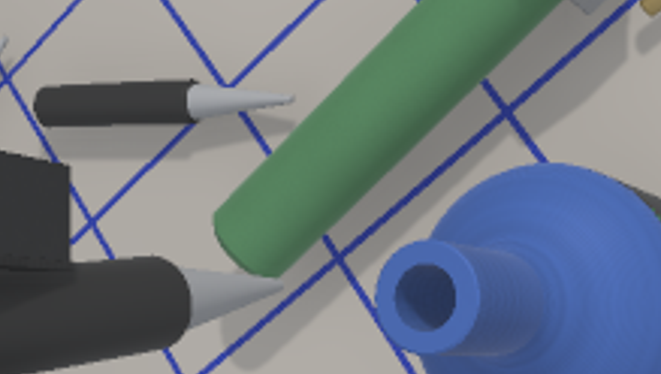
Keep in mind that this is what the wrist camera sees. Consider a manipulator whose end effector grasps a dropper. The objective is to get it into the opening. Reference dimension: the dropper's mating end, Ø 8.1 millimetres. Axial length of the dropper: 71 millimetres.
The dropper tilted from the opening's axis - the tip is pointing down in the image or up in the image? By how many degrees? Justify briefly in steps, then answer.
Tip at (278, 285)
50 mm back along its center line: (1, 324)
If it were straight, that would be at (3, 264)
The difference has a component of 59.7 px down in the image
At about 10.64 px/mm, that's 59.7 / 10.64 = 5.6 mm
Its rear end leans asin(5.6 / 50) = 6° that way, so its tip points up in the image
So: Up, 6 degrees
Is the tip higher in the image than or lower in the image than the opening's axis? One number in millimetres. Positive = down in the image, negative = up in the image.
-0.1
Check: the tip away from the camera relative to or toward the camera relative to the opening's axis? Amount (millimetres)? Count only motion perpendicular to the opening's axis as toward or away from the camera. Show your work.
Tip at (278, 285), opening at (425, 297)
Gap along the axis ≈ 20.3 mm
Pushed straight in, it lands at (353, 291)
Its miss has a component of 71.6 px away from the camera
Scale that way ≈ 6.64 px/mm
Offset = 71.6 / 6.64 = 10.8 mm
So: Away, 10.8 mm
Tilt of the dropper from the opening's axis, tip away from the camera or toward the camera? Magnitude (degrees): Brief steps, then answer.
If it were straight, the dropper would be seen about 31° from end-on
It's seen about 31° from end-on
Its rear end leans 31 - 31 = 0°
So: 0 degrees
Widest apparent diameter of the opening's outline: 69 px
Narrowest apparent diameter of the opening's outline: 61 px
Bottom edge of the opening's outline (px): (422, 331)
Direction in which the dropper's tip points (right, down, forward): [0.65, -0.10, 0.75]
